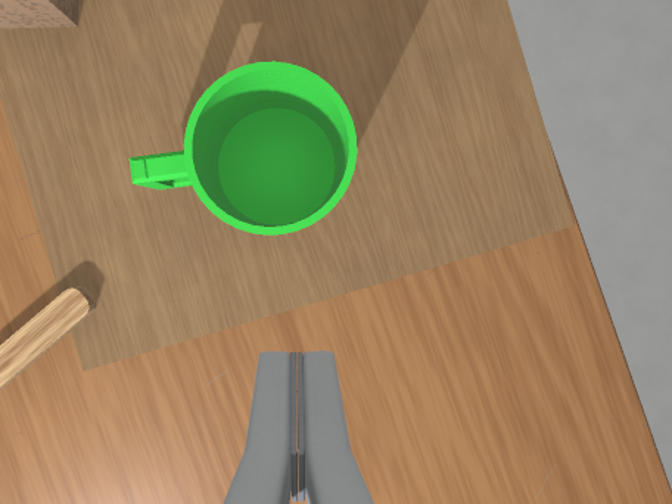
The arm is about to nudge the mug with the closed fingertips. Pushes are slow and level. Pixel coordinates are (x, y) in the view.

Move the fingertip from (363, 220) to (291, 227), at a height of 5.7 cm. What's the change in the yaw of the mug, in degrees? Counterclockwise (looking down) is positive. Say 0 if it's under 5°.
-25
